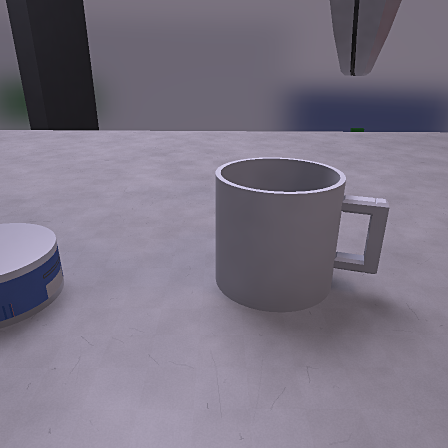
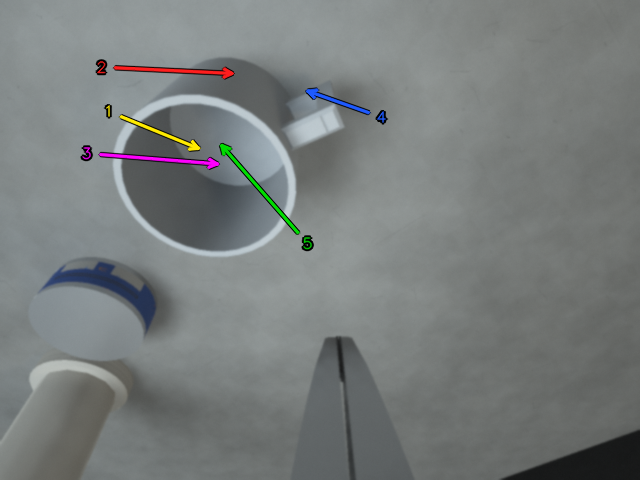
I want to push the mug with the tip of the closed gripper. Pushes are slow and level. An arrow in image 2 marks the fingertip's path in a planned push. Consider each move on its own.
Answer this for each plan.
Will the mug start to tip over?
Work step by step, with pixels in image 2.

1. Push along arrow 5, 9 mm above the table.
Center of mass: (233, 144)
Path: (297, 232) to (221, 145)
The push is 9 mm up, and the edge of the base is 41 mm past the center of mass.
Tipping takes table friction over about 4.6, and most tables have less.
Answer: No.

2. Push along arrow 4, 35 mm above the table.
Center of mass: (233, 144)
Path: (368, 112) to (308, 91)
The push is 35 mm up, and the edge of the base is 48 mm past the center of mass.
Tipping takes table friction over about 1.4, and most tables have less.
Answer: No.
